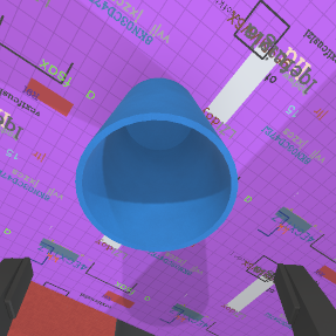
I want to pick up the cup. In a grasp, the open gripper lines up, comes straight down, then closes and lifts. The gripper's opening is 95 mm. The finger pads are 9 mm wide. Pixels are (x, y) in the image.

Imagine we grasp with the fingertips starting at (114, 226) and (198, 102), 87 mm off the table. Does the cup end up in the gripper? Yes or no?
Yes
